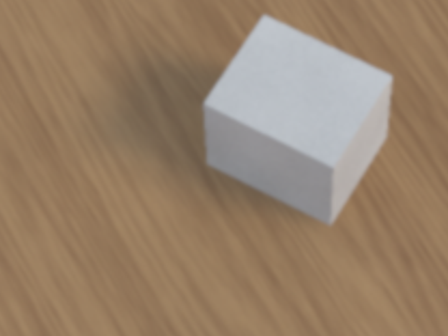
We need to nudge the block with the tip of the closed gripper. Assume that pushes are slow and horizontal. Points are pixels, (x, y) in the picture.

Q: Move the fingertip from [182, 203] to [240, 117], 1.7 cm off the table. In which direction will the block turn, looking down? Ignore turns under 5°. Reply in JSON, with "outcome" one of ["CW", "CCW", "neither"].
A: {"outcome": "CW"}

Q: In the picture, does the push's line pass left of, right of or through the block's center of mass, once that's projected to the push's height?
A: Left of it

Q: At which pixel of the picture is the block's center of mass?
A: [297, 120]

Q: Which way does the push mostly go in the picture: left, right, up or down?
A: up
